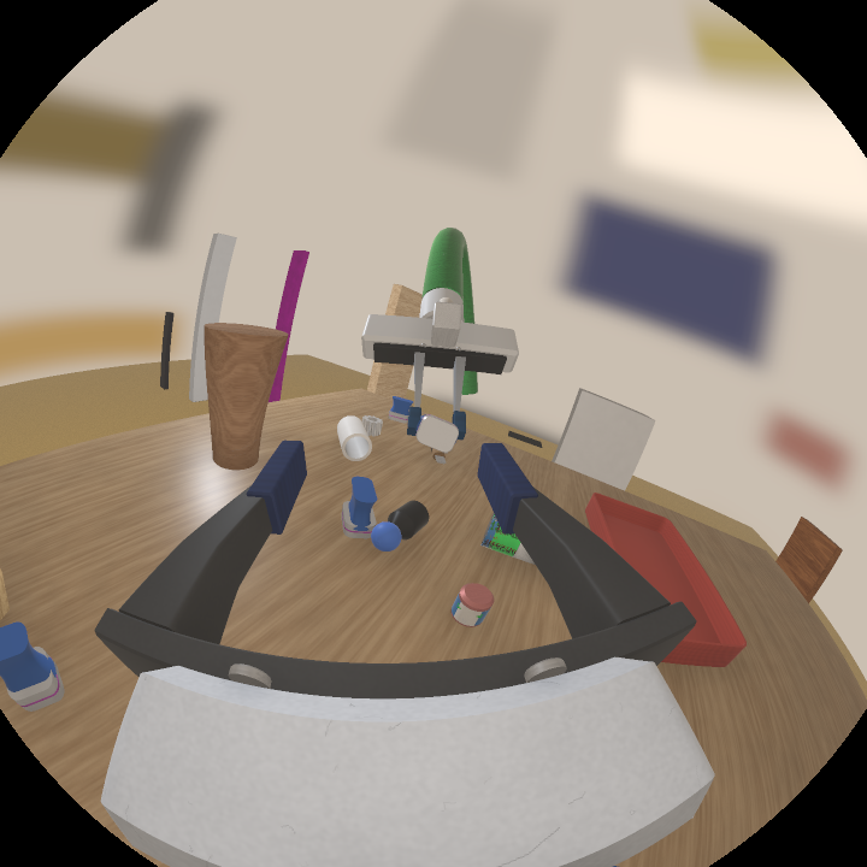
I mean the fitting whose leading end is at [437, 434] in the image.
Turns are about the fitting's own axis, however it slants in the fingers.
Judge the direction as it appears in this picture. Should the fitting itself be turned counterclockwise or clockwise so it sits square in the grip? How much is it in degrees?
Counterclockwise, 18 degrees
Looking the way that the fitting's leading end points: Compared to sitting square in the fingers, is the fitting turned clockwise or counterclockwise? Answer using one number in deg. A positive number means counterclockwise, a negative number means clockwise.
18
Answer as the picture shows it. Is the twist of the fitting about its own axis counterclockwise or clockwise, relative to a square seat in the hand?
Clockwise
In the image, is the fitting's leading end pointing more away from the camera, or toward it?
Toward
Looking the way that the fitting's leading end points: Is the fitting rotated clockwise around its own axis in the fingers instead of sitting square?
No
